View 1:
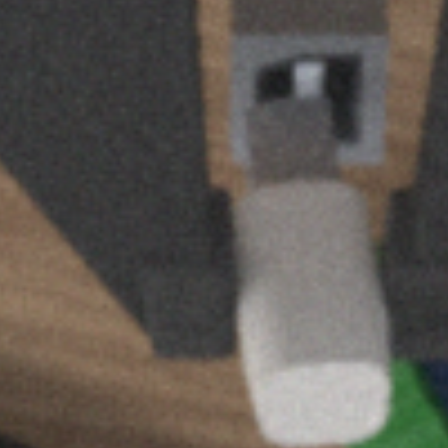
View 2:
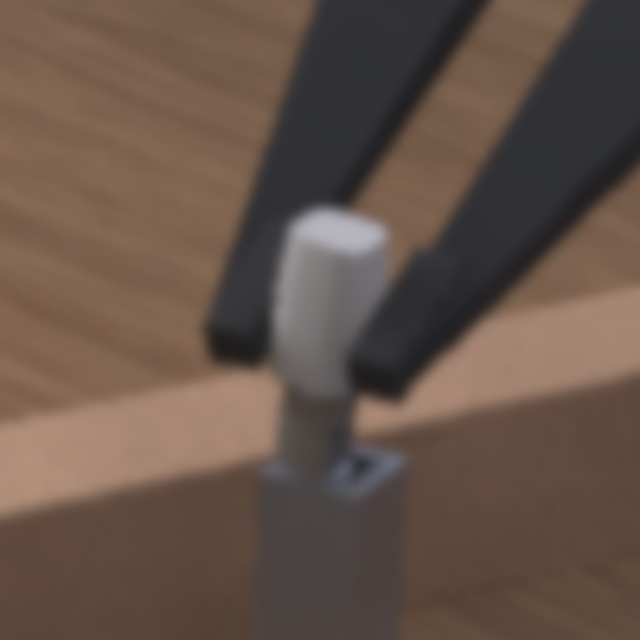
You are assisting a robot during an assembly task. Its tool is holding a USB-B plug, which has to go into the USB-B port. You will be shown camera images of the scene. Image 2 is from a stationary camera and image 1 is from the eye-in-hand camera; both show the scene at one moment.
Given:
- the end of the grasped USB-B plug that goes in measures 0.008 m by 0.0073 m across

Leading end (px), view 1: (284, 130)
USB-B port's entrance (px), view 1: (308, 100)
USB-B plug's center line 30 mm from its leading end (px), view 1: (321, 387)
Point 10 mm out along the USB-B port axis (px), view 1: (309, 177)
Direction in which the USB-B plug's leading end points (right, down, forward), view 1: [-0.09, -0.77, 0.63]
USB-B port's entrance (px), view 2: (334, 465)
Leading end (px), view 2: (309, 465)
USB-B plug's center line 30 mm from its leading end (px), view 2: (337, 245)
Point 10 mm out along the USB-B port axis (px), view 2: (338, 390)
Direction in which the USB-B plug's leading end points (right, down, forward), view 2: [-0.04, 0.91, 0.41]
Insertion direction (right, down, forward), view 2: [0.01, 0.94, 0.34]
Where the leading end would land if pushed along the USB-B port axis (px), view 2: (308, 469)
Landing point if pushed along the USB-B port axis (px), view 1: (284, 126)
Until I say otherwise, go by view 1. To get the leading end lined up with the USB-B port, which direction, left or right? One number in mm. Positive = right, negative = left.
2
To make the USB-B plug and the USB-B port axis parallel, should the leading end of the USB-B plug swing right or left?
Right
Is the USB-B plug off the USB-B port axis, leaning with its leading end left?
Yes
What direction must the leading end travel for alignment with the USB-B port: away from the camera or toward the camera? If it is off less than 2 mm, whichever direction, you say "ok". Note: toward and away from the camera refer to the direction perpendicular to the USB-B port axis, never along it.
Toward
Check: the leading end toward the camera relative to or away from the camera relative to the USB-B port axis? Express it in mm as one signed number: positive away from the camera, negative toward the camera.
3
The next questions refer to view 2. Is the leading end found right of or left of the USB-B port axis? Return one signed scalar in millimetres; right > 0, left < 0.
-3
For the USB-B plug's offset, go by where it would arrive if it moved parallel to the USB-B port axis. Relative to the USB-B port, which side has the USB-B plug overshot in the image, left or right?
Left
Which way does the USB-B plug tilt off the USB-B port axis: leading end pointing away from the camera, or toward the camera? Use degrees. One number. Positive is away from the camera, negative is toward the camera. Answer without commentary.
4
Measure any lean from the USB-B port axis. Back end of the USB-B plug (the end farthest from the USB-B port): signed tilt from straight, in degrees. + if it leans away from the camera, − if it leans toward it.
-4°
